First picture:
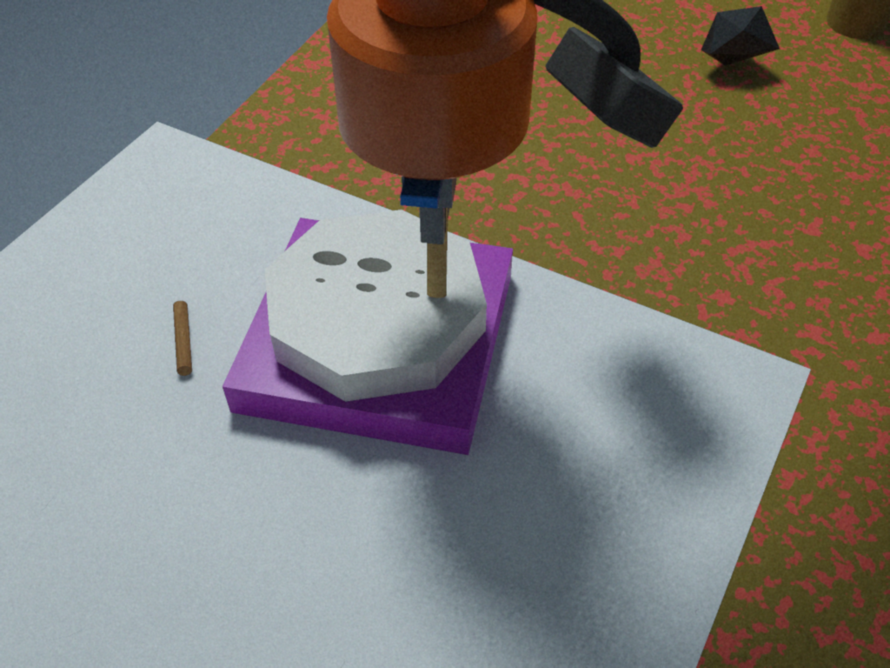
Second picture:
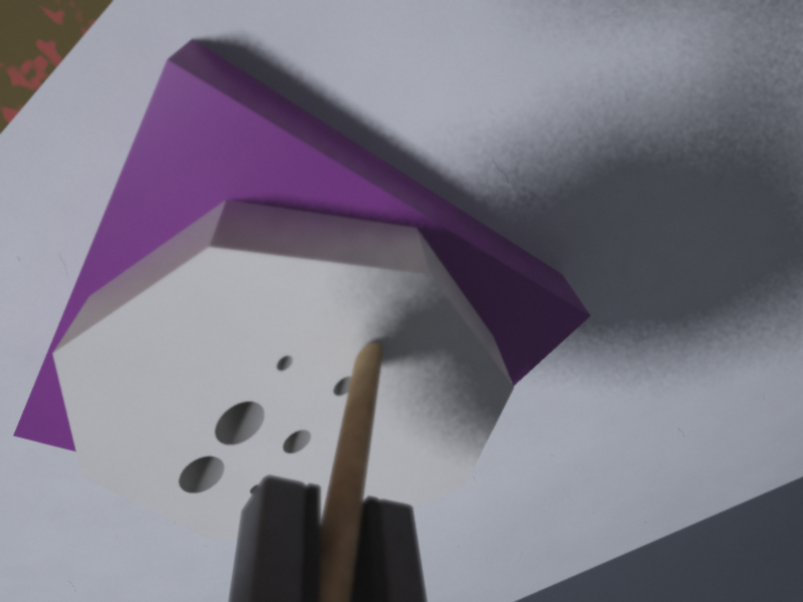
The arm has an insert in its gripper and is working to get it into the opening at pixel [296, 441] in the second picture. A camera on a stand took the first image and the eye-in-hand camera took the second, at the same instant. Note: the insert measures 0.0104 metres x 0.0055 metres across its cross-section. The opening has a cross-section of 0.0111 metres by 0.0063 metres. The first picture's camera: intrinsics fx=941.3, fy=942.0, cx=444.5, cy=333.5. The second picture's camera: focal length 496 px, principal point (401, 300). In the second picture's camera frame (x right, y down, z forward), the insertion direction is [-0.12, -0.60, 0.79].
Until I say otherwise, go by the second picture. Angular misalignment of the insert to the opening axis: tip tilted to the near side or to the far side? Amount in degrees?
5° to the far side

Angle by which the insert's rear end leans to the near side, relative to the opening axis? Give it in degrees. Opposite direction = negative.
5

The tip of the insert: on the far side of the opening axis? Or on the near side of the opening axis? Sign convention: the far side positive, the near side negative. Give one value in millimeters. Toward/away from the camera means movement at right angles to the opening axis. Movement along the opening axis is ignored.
-33

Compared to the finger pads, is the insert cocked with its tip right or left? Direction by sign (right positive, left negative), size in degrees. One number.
11

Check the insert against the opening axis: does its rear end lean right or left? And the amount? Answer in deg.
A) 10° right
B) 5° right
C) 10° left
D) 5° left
C

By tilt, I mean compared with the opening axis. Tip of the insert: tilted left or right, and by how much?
Right by 10°

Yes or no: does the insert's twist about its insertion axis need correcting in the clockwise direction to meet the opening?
Yes

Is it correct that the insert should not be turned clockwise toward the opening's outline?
No

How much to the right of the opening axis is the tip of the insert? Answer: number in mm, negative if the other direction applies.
18
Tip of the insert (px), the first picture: (436, 294)
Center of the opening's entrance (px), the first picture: (366, 287)
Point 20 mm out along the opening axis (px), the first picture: (363, 260)
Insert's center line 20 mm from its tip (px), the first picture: (436, 262)
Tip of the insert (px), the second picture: (368, 358)
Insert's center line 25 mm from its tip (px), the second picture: (354, 437)
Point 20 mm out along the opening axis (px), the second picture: (292, 509)
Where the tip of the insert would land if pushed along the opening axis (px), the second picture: (367, 353)
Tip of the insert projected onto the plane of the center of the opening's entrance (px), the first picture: (436, 297)

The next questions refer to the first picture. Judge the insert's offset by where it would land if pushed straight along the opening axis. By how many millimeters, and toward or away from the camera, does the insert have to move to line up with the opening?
10 mm away from the camera.

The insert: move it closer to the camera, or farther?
Farther
